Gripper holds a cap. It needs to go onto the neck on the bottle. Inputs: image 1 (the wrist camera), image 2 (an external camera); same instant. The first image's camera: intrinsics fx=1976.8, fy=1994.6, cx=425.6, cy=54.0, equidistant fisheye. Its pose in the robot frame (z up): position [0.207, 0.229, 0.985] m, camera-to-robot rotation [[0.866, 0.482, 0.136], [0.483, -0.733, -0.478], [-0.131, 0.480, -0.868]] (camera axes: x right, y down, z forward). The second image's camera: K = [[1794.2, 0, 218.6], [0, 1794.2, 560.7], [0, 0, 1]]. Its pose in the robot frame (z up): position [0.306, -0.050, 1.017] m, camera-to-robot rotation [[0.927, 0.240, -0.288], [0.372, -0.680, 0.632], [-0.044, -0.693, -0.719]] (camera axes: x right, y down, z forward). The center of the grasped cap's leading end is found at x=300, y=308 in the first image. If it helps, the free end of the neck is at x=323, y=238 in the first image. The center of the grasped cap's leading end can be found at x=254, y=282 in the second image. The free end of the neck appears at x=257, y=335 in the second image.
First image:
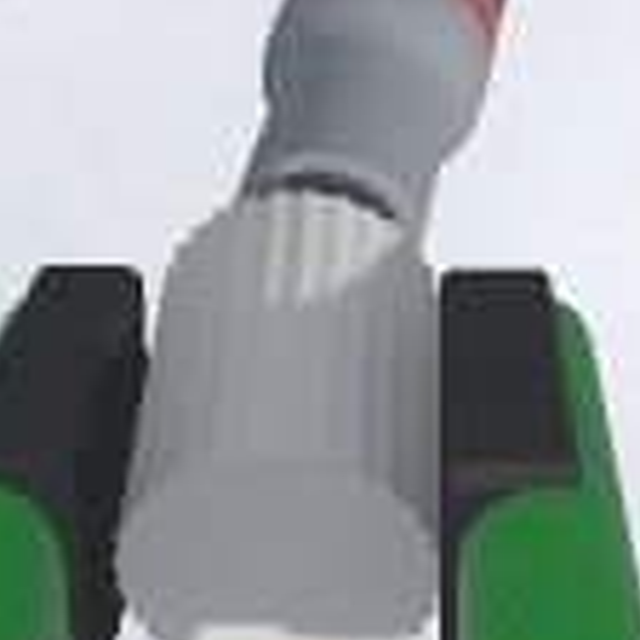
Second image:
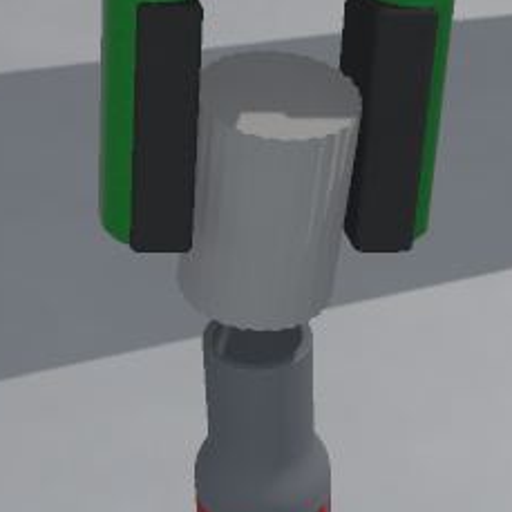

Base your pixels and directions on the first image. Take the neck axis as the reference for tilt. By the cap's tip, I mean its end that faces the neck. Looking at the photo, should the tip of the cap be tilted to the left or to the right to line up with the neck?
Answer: To the right.
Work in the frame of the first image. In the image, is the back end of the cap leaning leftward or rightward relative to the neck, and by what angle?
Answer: Rightward, 7°
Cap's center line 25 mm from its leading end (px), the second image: x=274, y=126
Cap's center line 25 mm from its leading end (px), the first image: x=282, y=527
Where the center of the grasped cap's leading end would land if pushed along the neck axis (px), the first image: x=322, y=240
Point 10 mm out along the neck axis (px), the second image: x=255, y=279
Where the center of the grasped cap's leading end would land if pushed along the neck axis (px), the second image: x=256, y=336
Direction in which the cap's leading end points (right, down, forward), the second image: [-0.09, 0.70, 0.71]
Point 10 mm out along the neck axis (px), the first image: x=300, y=311
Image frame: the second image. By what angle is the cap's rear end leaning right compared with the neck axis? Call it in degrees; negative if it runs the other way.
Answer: 7
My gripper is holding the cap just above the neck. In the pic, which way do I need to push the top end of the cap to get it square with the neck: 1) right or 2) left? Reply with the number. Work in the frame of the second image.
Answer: 2
